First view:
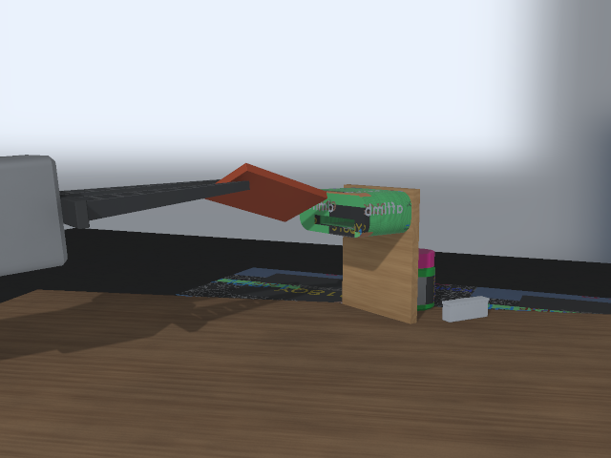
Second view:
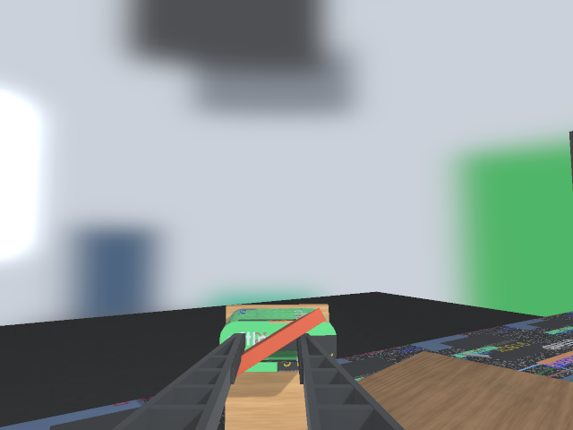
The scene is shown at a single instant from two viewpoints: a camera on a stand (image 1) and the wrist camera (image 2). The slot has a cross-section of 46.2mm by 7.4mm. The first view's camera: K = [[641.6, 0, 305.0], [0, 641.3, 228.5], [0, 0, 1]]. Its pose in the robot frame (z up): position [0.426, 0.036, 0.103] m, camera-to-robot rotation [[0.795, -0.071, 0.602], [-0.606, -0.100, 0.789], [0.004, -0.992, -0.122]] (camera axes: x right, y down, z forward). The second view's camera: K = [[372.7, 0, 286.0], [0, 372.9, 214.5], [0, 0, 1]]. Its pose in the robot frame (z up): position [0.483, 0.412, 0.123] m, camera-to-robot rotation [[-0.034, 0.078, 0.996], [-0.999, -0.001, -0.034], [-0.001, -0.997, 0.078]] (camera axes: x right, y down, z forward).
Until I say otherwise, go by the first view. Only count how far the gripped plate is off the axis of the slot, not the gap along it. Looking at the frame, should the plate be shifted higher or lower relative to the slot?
Lower
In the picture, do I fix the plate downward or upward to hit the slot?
Fix it downward in the picture.
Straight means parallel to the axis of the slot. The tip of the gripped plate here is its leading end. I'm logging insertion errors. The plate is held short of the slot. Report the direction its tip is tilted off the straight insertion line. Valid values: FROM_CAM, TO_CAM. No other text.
FROM_CAM
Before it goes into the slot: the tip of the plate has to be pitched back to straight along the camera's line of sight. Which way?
Toward the lens
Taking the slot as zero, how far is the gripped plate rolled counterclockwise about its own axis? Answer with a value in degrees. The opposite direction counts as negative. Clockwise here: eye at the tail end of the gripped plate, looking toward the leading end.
+29
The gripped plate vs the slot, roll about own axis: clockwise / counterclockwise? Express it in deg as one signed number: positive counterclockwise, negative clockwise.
+29
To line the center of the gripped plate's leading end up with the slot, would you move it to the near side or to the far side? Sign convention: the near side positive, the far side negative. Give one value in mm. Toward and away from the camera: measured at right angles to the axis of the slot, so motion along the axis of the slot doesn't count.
+14
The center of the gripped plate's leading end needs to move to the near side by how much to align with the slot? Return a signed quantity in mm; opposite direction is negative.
+14
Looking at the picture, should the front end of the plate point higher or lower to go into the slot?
higher
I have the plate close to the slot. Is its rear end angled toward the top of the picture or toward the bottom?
Top
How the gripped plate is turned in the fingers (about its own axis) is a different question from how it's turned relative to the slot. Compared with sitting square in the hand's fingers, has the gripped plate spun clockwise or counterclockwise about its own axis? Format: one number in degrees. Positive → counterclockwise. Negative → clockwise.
+31
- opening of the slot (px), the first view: (333, 222)
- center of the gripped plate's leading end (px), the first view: (305, 207)
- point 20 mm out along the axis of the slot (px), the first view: (312, 223)
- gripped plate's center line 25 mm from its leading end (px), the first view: (281, 199)
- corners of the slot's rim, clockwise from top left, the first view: (314, 214), (354, 219), (354, 230), (314, 224)
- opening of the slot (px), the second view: (285, 356)
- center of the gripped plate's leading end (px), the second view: (261, 346)
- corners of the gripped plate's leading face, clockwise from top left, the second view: (226, 361), (289, 322), (294, 331), (231, 370)
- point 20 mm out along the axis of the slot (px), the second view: (286, 366)
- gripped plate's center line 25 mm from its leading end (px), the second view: (265, 344)
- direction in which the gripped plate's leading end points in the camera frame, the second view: [-0.15, 0.35, 0.92]
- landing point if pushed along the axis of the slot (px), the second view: (262, 339)
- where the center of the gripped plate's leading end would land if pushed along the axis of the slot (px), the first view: (321, 206)
